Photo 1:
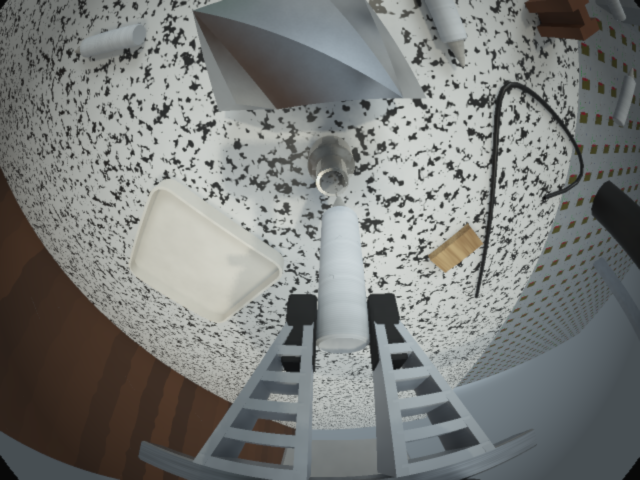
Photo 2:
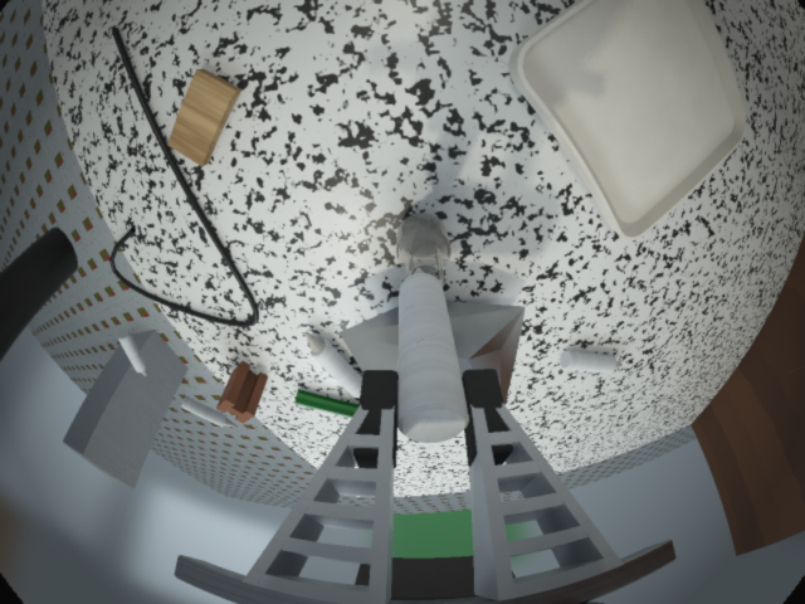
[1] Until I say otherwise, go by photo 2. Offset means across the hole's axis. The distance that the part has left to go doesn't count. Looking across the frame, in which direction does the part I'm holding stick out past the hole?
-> To the left.

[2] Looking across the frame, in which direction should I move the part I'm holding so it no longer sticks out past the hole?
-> To the right.

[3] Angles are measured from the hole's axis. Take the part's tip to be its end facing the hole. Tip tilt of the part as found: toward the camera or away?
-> As found, the tip is tilted 5° away from the camera.

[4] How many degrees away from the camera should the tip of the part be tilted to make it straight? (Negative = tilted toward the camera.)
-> -5°

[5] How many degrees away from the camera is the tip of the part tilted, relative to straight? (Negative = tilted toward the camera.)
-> 5°

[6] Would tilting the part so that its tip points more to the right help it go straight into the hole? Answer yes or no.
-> yes

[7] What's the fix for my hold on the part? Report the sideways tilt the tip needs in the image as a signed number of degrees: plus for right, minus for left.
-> 2°

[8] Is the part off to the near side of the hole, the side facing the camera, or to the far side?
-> near

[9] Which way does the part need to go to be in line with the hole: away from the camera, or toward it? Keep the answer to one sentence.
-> It needs to go away from the camera.
